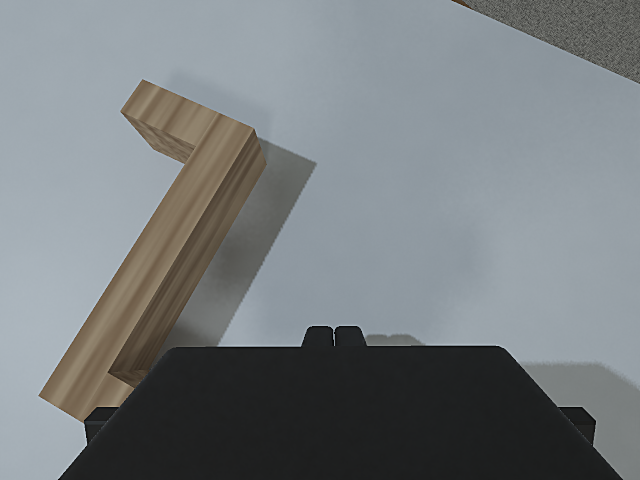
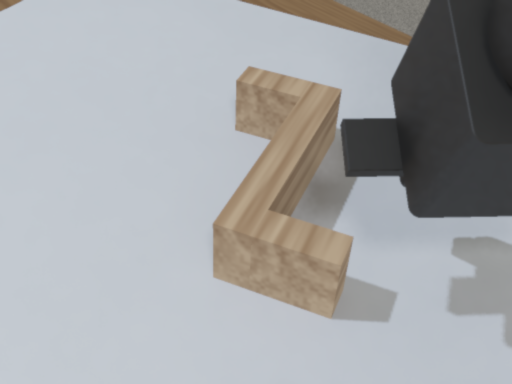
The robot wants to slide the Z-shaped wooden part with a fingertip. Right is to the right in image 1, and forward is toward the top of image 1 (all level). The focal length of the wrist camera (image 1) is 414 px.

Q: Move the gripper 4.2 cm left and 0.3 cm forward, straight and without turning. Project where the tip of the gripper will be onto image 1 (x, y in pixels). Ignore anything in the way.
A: (216, 334)

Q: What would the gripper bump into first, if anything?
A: Nothing

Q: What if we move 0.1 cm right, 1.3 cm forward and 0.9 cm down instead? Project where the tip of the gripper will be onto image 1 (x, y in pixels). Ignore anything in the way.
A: (336, 308)

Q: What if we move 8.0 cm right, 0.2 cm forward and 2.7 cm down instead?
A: (528, 342)

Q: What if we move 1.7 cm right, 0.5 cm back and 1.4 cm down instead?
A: (378, 359)

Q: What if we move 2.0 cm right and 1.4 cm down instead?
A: (386, 345)

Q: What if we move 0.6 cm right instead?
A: (352, 344)

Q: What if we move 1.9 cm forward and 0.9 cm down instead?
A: (333, 295)
